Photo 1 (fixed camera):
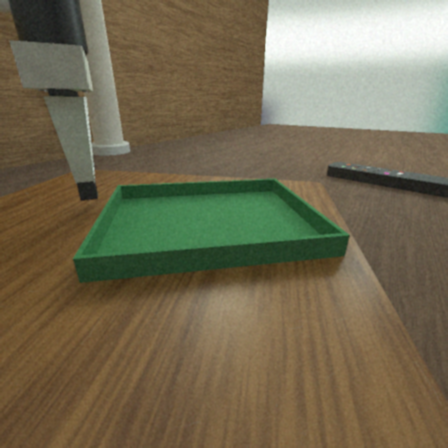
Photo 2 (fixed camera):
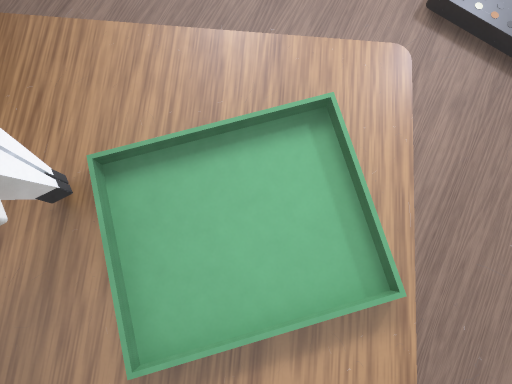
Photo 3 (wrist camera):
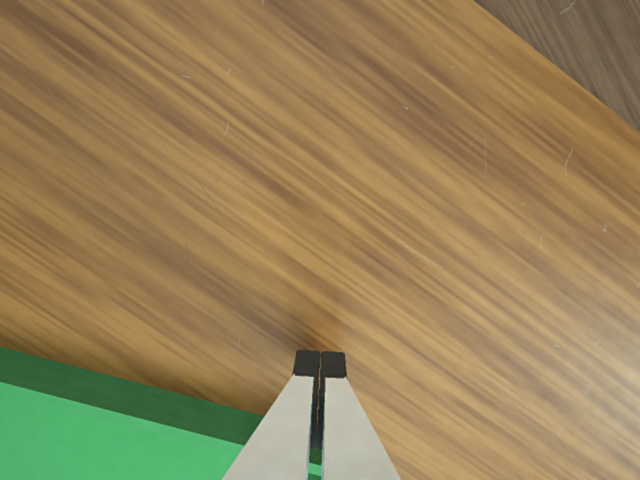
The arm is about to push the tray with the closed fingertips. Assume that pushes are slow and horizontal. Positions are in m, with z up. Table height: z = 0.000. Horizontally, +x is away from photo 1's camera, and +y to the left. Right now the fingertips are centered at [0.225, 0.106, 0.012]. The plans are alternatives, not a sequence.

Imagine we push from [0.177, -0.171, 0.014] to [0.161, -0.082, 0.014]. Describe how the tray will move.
It slides, and turns clockwise by about 10° (seen from above).

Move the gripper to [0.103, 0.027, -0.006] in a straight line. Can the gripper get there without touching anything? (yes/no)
no

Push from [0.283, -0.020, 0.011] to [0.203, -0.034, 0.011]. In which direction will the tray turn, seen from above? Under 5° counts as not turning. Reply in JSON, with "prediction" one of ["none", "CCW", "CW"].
{"prediction": "none"}
